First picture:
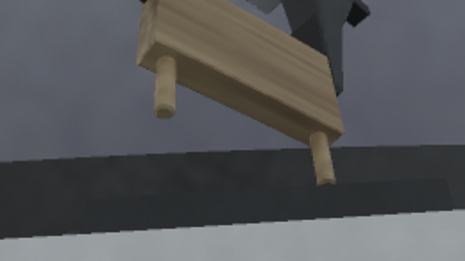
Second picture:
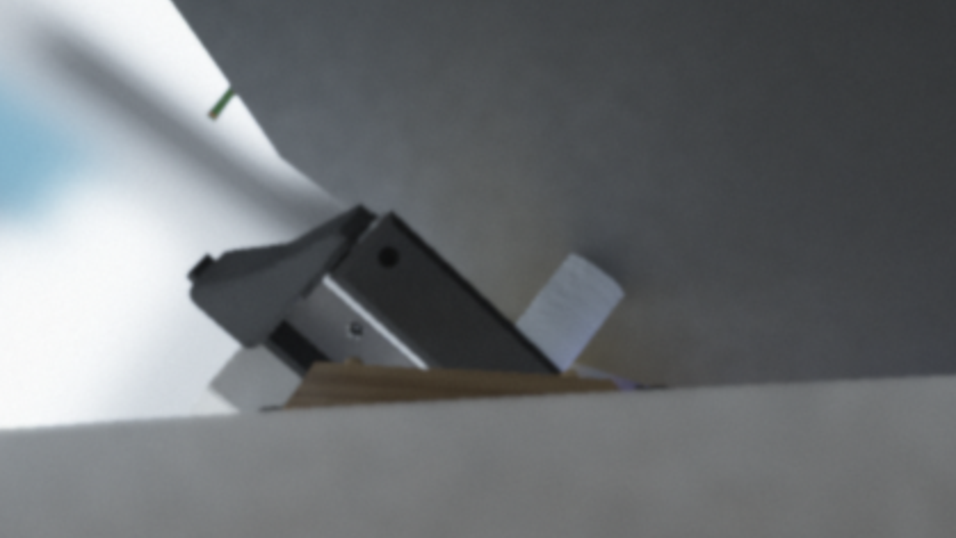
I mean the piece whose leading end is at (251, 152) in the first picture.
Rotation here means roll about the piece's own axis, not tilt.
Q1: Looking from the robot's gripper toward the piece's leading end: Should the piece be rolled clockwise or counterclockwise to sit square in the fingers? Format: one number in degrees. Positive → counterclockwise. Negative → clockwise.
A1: 7
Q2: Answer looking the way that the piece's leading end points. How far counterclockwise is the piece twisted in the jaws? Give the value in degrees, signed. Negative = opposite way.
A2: -7
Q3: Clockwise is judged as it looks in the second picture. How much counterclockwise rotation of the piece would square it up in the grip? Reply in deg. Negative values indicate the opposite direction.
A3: 7
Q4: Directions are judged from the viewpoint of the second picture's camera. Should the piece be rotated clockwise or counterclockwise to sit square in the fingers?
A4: Counterclockwise
